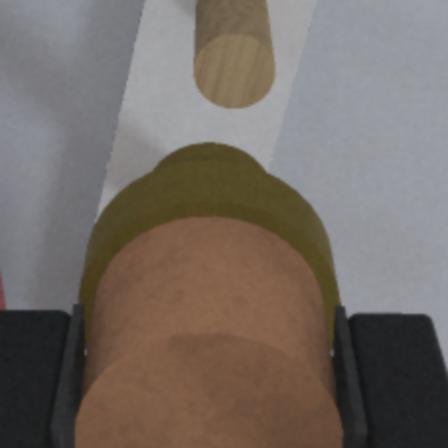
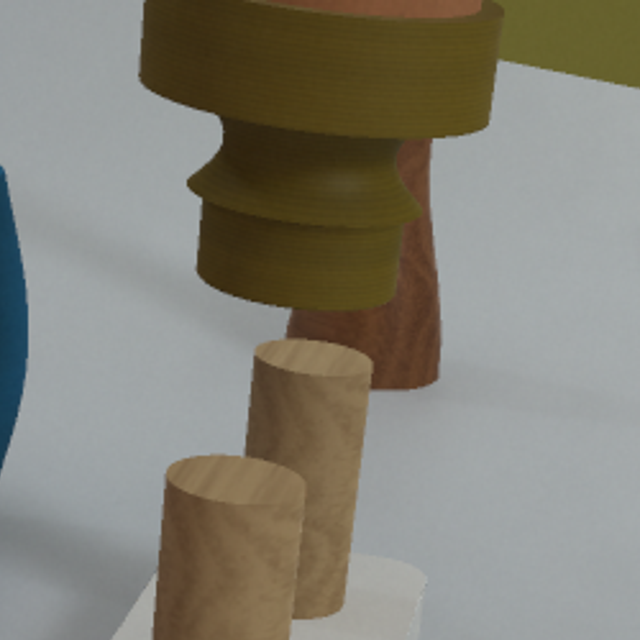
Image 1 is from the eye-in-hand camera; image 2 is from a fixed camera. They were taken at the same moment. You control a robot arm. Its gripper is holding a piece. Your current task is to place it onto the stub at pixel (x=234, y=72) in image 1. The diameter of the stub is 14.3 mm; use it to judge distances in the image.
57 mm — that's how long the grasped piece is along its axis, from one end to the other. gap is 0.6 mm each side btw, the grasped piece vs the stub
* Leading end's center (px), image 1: (209, 199)
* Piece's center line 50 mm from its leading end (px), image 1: (208, 402)
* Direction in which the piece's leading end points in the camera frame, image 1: [0.03, -0.39, 0.92]
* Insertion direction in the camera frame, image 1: [0.03, -0.39, 0.92]
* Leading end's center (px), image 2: (296, 282)
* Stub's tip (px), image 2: (313, 357)
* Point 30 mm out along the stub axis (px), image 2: (341, 106)
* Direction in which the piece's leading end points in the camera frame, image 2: [-0.13, 0.90, 0.41]
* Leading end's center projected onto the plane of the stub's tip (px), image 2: (283, 399)
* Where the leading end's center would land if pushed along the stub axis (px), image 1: (209, 160)

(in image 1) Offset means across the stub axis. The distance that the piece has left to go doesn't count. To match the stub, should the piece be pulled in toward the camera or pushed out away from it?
Pulled in

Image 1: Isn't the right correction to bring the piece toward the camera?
Yes
